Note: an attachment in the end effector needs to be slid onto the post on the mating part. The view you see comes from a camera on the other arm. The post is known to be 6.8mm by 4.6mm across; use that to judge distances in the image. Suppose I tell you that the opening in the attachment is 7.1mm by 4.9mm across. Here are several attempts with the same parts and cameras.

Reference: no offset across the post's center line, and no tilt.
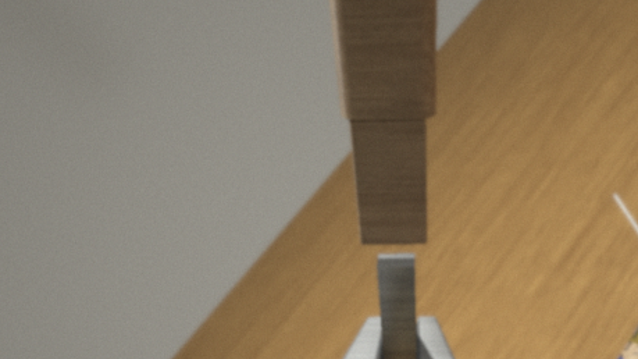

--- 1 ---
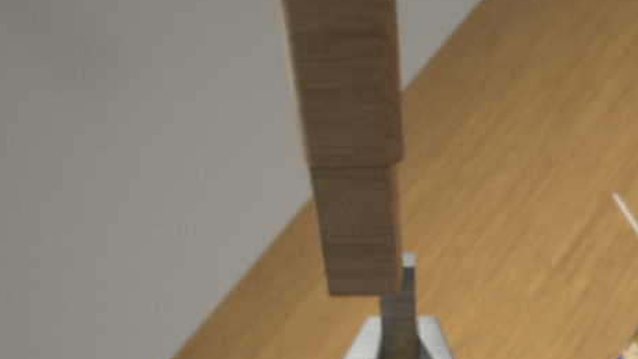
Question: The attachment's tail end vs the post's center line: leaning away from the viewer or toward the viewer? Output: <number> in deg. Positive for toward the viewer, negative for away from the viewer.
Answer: -2.8
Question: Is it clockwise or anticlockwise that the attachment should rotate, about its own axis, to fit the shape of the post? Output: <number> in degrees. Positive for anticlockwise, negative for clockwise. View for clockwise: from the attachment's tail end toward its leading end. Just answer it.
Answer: 2.9
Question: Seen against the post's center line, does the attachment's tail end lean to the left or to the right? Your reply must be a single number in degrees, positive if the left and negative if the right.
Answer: 1.0
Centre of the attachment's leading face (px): x=366, y=282
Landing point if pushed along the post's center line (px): x=367, y=292

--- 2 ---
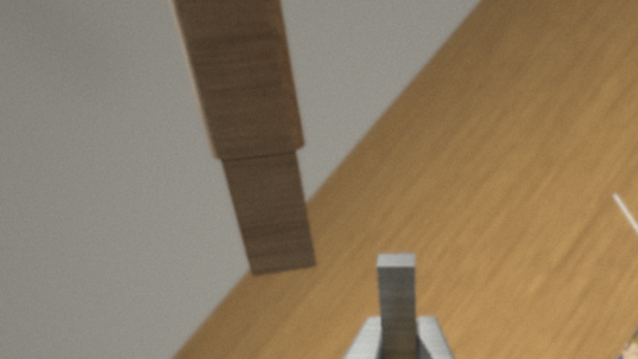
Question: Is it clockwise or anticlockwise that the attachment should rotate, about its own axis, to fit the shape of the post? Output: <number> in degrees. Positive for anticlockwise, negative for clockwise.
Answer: -14.0
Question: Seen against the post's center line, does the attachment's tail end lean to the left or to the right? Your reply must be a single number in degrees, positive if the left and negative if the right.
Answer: 1.6
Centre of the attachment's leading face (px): x=283, y=259
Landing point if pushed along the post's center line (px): x=284, y=261

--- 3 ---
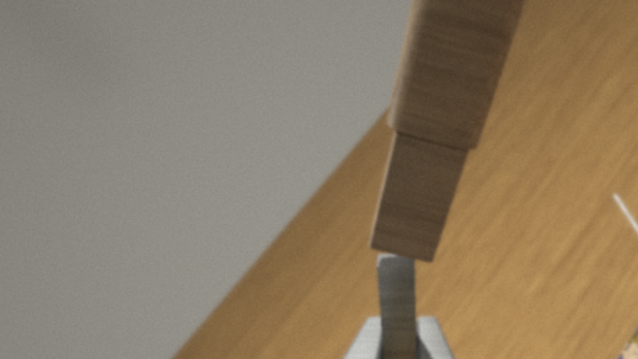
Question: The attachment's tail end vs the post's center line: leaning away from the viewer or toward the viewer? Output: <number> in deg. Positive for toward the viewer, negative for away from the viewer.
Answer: 3.5
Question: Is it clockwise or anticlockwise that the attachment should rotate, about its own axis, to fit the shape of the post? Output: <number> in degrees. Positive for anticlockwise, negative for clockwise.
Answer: 1.0
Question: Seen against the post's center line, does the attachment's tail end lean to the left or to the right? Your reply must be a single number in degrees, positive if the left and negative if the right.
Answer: -15.4
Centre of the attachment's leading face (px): x=402, y=243
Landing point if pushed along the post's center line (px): x=402, y=259
